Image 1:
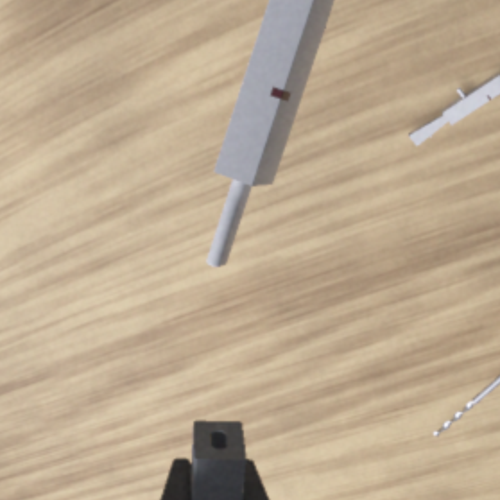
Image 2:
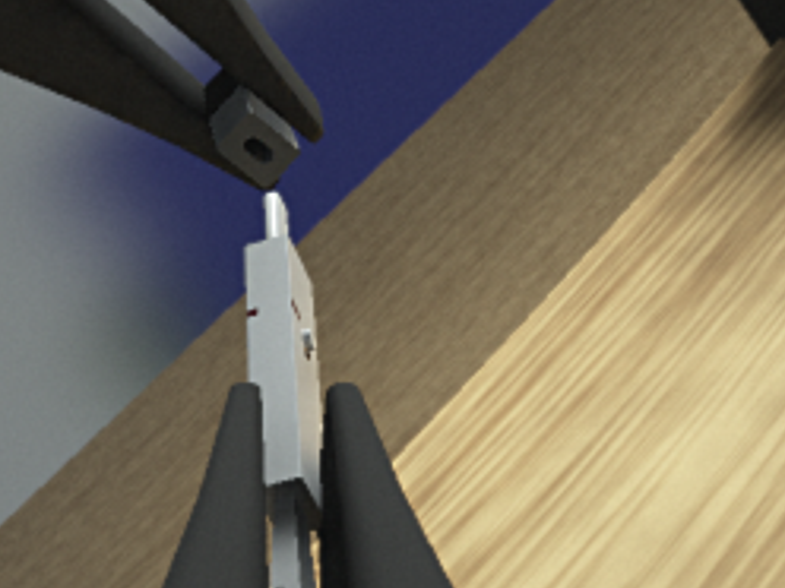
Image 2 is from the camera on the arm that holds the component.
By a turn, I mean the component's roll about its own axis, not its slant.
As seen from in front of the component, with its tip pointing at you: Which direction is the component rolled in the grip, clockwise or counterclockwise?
Clockwise

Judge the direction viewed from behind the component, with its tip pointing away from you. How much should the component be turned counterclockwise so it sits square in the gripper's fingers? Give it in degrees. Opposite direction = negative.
-23

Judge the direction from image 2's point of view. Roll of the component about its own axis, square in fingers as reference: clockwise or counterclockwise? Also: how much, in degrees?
23 degrees counterclockwise
